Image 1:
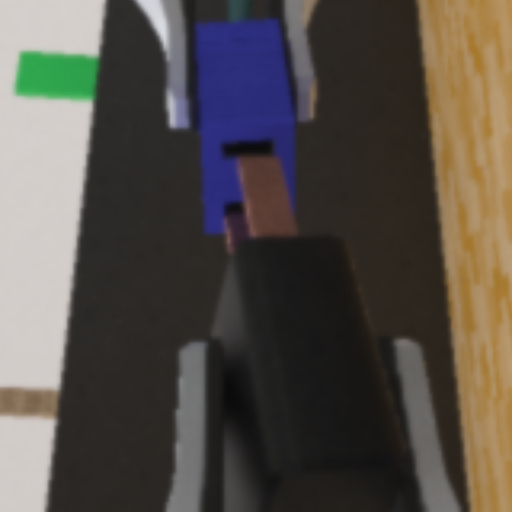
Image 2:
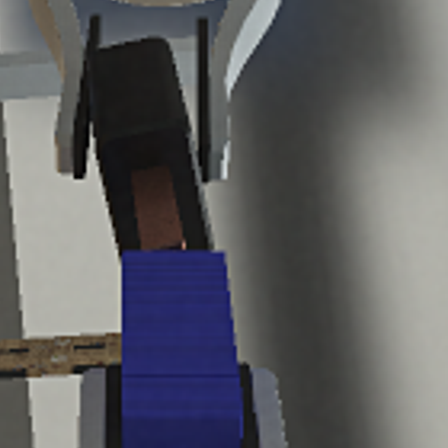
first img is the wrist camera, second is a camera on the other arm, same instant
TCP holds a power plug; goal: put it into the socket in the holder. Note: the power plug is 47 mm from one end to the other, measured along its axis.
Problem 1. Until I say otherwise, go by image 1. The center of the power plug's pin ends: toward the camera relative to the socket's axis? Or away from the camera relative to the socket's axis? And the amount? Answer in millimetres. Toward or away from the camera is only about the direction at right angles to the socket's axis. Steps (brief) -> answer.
Image 1: tip at (250,187), socket at (248,179)
Image 2: tip at (171,284), socket at (172,310)
Let g be the gap along the axis, d the offset away from image 1's camera, and s the offset to the right in image 1
s ≈ 0.2 mm
In image 1 it looks 1.1 mm out along the axis: 0.73 g + 0.69 d = 1.1
In image 2 it looks 3.4 mm out along the axis: 0.74 g - 0.67 d + 0.07 s = 3.4
Solving: g = 3.1 mm, d = -1.7 mm
Answer: toward, 1.7 mm

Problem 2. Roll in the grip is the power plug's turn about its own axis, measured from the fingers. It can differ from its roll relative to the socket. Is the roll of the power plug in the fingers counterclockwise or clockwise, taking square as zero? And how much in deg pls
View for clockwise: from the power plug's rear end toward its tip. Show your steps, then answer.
Across its tip, its midline runs from (231,187) to (270,186)
Square in the fingers, that would run from (230,189) to (271,184)
So it's rolled about 11° clockwise
Answer: clockwise, 11°

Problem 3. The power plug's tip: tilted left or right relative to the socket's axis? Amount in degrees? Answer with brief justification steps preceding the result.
Tip at (250,187)
30 mm back along its center line: (290,382)
If it were straight, that would be at (269,372)
The difference has a component of 19.3 px right
At about 7.82 px/mm, that's 19.3 / 7.82 = 2.5 mm
Its rear end leans asin(2.5 / 30) = 5° that way, so its tip points left
Answer: left, 5°

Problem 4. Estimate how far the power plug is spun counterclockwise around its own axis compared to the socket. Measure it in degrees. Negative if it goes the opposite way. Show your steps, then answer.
Across its tip, its midline runs from (231,187) to (270,186)
Matched to the socket, that would run from (230,189) to (271,184)
So it's rolled about 10° clockwise
Answer: -10

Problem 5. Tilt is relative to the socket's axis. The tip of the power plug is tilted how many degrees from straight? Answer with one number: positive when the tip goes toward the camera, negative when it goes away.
+5°

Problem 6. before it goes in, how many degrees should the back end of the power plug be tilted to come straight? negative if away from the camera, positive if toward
+5°

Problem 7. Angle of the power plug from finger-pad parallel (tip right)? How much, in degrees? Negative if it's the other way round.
-8
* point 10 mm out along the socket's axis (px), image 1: (254,232)
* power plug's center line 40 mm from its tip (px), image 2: (143,128)
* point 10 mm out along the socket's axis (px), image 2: (169,257)
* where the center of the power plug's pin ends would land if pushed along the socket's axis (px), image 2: (172,301)
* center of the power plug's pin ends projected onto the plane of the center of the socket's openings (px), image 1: (249,171)

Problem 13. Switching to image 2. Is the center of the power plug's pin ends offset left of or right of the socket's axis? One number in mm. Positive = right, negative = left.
0.0
